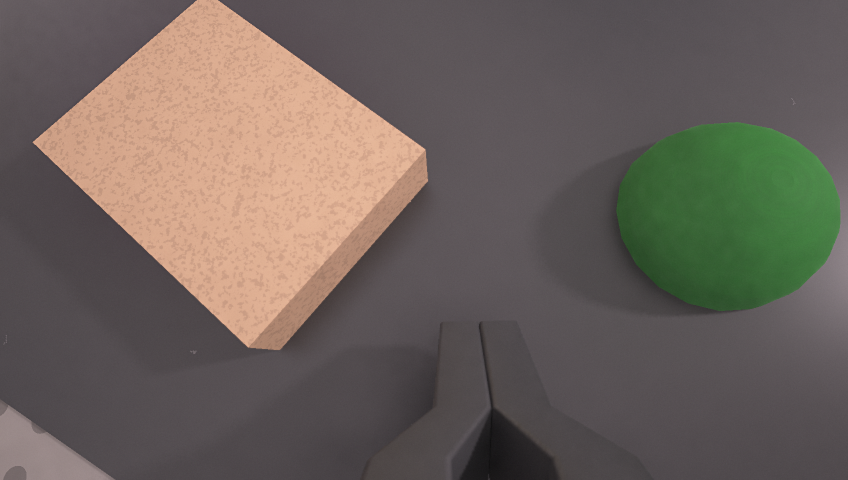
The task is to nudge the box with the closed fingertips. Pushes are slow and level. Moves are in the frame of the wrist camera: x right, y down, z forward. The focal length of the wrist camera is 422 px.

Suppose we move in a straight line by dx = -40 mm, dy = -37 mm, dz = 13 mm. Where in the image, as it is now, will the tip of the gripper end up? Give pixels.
(340, 220)

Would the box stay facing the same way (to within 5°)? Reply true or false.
true
